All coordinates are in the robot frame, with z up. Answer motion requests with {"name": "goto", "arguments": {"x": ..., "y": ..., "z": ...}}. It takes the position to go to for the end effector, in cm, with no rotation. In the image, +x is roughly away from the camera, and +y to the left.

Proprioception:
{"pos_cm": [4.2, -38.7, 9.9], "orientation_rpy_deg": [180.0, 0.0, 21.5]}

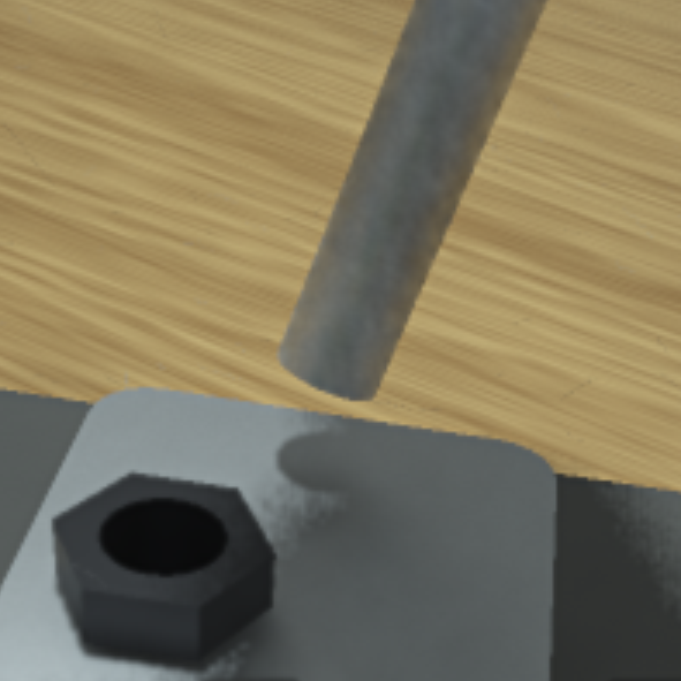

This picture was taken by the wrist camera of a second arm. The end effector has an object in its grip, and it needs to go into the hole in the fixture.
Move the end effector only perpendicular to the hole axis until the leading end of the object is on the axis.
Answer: {"name": "goto", "arguments": {"x": 0.9, "y": -37.3, "z": 9.9}}
